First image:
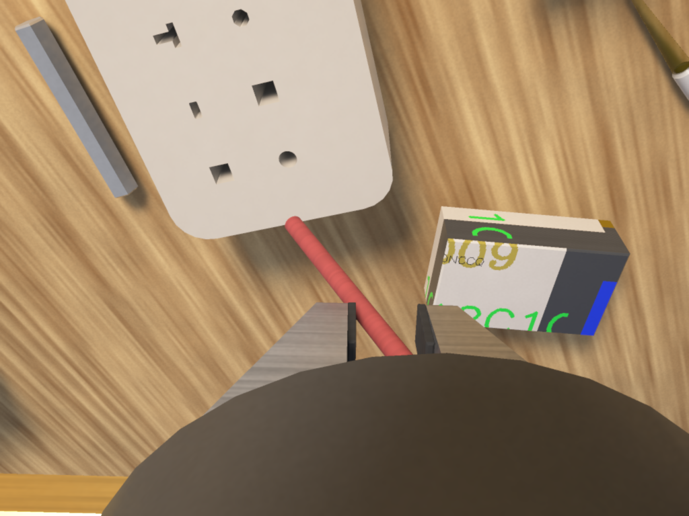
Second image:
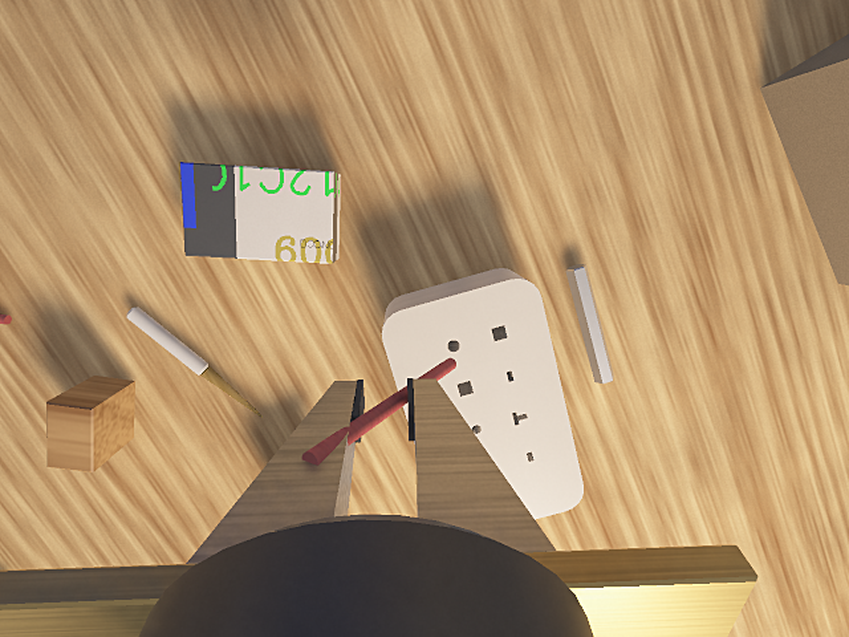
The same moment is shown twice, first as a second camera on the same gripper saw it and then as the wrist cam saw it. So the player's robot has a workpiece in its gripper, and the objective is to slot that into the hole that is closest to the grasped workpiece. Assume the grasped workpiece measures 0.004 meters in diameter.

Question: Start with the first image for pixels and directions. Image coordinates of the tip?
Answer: (293, 223)
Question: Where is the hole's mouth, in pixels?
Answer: (287, 159)
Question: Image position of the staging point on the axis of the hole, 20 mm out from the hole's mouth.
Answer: (279, 199)
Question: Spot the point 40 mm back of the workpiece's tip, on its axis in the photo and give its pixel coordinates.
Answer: (383, 336)
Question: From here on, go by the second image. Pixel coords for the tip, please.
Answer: (450, 363)
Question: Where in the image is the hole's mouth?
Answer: (453, 346)
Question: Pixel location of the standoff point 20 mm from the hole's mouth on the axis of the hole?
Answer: (459, 363)
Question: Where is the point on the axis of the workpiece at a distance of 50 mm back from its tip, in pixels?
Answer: (365, 422)
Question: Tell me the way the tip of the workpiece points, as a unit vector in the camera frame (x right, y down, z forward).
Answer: [0.45, -0.19, 0.87]
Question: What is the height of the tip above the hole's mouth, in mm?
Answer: 27 mm
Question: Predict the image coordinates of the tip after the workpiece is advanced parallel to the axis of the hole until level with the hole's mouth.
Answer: (444, 340)
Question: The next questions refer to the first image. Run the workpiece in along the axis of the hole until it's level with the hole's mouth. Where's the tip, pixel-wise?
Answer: (302, 167)
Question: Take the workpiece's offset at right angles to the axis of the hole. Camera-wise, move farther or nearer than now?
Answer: Nearer
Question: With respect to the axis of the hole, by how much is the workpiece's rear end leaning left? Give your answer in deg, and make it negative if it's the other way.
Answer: -28.5
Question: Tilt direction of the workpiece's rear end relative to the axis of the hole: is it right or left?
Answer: Right
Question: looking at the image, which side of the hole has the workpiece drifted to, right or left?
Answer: right
